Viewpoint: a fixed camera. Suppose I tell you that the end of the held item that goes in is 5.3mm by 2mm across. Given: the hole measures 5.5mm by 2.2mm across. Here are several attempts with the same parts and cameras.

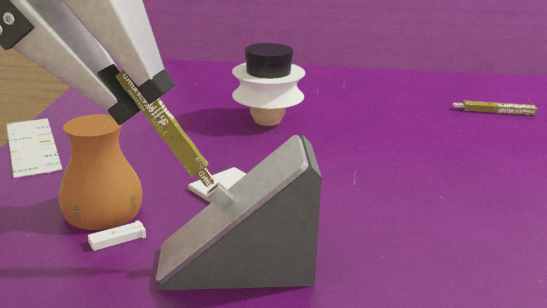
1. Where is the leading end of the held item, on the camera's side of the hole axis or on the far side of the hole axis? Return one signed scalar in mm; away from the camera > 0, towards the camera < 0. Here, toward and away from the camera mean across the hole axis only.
3
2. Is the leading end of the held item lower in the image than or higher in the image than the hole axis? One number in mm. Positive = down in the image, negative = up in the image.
-1
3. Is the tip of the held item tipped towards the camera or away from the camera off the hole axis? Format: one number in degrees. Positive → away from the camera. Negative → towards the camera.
-9
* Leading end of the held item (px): (211,184)
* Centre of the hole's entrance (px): (212,188)
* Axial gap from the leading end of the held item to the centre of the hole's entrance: 1 mm

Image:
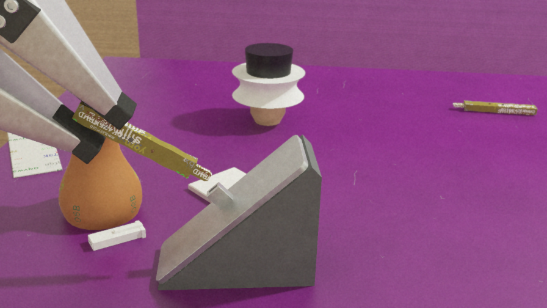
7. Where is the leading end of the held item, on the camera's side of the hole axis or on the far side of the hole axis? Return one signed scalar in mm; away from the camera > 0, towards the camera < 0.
-1
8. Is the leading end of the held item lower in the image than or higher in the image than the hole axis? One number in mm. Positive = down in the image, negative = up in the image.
-3
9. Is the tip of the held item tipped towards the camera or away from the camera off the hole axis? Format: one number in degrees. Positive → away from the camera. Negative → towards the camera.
-10
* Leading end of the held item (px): (209,177)
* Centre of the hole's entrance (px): (212,188)
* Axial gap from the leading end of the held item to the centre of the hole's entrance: 5 mm

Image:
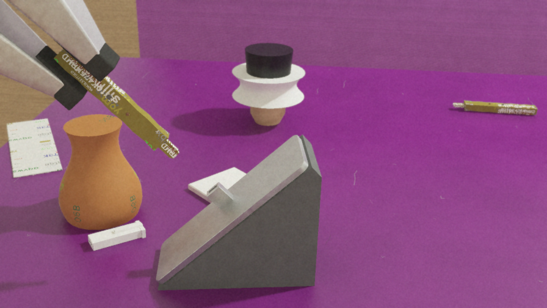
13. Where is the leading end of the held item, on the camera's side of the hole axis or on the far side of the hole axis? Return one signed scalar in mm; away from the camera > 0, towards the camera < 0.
0
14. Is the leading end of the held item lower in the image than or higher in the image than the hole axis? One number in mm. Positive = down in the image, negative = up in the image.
0
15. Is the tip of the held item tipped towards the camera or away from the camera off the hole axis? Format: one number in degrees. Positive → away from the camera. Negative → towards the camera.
0
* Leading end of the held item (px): (176,155)
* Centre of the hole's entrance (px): (212,188)
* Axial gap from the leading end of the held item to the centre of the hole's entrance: 25 mm

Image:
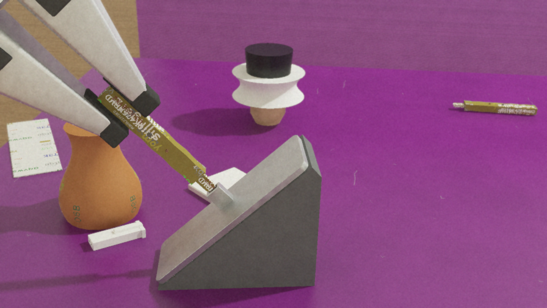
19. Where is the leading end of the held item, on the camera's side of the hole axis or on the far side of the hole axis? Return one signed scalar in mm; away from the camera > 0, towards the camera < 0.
0
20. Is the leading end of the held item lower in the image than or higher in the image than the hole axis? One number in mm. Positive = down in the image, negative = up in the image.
0
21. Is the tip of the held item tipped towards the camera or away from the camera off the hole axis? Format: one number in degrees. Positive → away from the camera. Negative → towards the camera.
0
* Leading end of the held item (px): (212,188)
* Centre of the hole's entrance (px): (212,188)
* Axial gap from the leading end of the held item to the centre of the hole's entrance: 0 mm

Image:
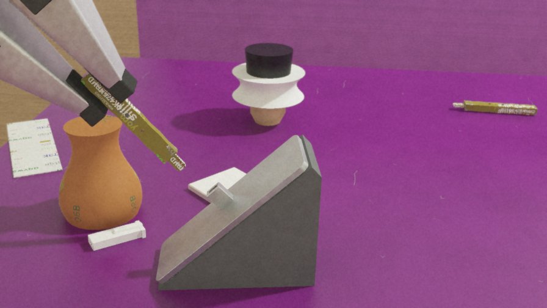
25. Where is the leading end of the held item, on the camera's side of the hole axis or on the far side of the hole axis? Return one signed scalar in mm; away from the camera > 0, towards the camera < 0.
34
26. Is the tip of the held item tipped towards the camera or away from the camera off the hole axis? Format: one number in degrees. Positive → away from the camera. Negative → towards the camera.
-1
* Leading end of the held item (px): (182,168)
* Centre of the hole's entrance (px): (212,188)
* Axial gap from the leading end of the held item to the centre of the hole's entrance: 8 mm

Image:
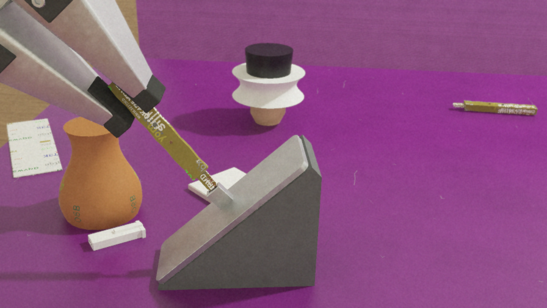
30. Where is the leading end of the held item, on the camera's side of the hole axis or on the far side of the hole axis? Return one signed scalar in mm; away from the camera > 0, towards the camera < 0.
-1
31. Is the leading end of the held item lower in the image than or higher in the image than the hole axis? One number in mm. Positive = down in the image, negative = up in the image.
-1
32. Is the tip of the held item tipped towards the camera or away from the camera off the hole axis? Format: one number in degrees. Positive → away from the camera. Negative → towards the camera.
-12
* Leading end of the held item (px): (213,187)
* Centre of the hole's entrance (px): (212,188)
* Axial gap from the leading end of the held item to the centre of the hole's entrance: 0 mm

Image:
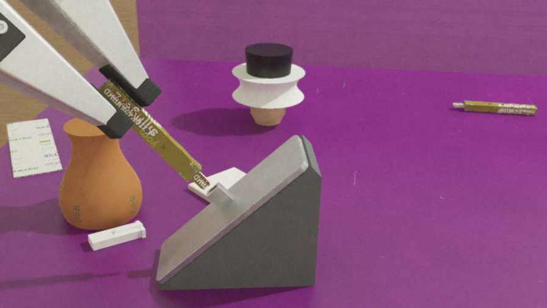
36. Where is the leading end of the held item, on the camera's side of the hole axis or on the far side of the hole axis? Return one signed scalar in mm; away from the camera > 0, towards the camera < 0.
2
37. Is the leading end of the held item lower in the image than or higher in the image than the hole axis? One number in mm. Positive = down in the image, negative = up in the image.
1
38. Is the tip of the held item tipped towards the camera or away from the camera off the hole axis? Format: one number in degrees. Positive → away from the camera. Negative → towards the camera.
1
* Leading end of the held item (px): (207,186)
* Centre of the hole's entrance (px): (212,188)
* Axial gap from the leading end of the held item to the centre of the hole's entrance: 2 mm

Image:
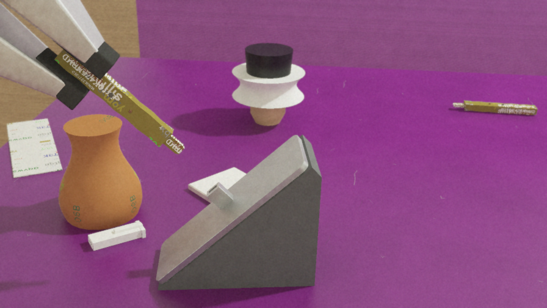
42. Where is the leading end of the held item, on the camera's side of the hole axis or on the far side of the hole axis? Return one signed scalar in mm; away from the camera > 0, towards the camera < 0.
-1
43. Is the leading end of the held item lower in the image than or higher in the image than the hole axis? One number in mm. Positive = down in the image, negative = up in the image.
-3
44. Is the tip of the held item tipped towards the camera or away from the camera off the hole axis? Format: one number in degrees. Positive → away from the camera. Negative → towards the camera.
-3
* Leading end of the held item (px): (181,150)
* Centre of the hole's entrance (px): (212,188)
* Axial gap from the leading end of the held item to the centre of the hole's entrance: 24 mm
